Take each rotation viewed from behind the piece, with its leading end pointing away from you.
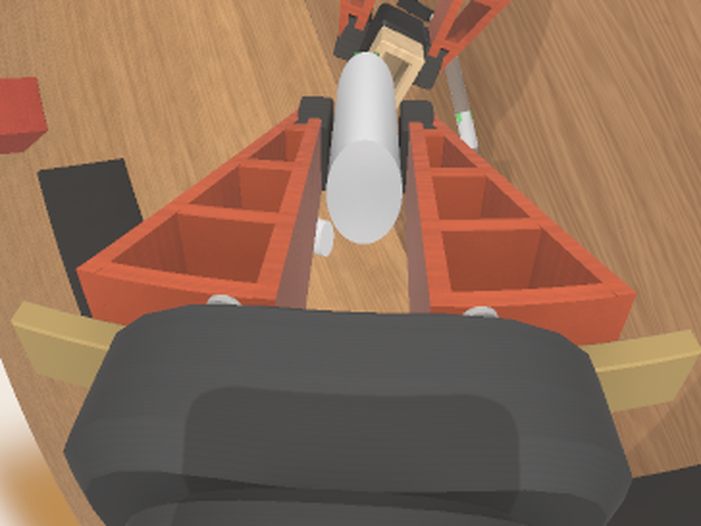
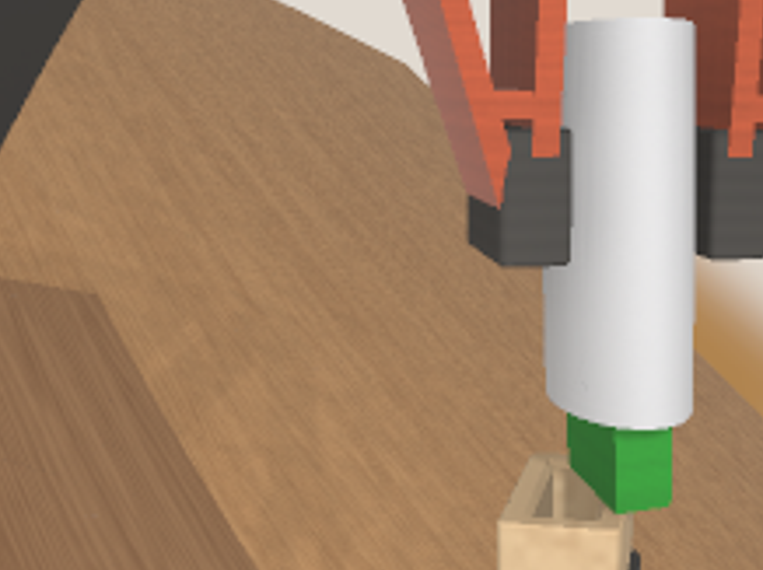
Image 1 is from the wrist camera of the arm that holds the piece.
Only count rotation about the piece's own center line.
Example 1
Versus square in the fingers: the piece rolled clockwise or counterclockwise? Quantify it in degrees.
0°
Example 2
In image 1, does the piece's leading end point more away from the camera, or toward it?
Away
